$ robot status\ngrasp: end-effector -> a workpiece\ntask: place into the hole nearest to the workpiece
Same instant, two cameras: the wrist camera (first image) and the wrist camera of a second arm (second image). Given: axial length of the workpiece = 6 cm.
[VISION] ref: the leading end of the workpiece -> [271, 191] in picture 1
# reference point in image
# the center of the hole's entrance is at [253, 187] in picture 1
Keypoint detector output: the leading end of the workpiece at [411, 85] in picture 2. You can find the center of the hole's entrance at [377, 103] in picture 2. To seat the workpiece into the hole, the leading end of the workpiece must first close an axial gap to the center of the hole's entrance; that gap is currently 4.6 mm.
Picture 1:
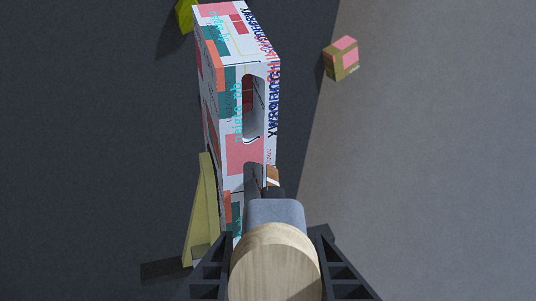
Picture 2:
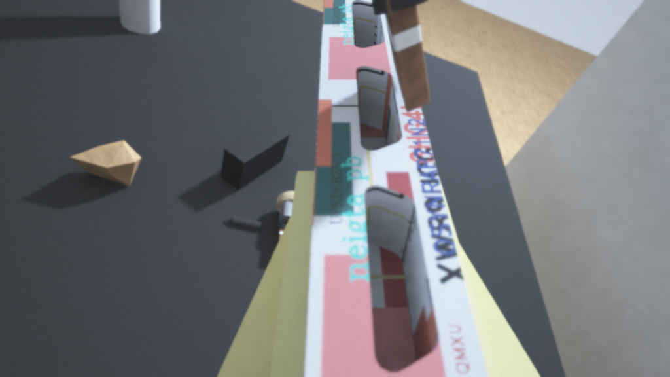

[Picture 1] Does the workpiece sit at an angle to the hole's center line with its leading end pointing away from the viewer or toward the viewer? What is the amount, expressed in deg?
away, 18 degrees
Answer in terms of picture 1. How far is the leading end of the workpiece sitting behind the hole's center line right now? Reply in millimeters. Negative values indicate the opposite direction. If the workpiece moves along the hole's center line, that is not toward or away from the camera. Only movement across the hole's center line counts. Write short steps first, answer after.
Picture 1: leading end at [271, 191], hole at [253, 187]
Picture 2: leading end at [411, 85], hole at [377, 103]
Let g be the gap along the axis, d the offset away from picture 1's camera, and s the offset to the right in picture 1
s ≈ 7.1 mm
In picture 1 it looks 4.5 mm out along the axis: 0.74 g + 0.67 d - 0.02 s = 4.5
In picture 2 it looks 4.4 mm out along the axis: 0.83 g - 0.52 d + 0.21 s = 4.4
Solving: g = 4.6 mm, d = 1.8 mm
Answer: +1.8
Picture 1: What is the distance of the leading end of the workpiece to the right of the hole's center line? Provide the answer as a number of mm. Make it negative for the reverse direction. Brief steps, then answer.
Leading end at [271, 191], hole at [253, 187]
Gap along the axis ≈ 4.6 mm
Pushed straight in, it lands at [268, 184]
Its miss has a component of 15.6 px to the right
Scale that way ≈ 2.2 px/mm
Offset = 15.6 / 2.2 = 7.1 mm
Answer: +7.1
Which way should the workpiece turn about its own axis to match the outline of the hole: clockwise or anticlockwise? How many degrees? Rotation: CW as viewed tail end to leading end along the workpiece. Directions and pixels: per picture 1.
anticlockwise, 1 degree
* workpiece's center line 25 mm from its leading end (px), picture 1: [272, 226]
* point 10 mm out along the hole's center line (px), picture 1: [259, 203]
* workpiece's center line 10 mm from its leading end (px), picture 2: [403, 40]
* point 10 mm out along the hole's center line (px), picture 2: [380, 63]
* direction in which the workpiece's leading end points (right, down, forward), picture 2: [0.27, 0.81, 0.53]
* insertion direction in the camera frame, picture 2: [0.00, 0.68, 0.74]
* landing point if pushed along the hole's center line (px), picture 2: [408, 102]
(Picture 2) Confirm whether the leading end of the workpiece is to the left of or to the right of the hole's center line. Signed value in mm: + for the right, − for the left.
+7.2
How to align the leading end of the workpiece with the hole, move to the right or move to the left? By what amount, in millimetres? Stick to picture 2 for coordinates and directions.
left, 7.2 mm
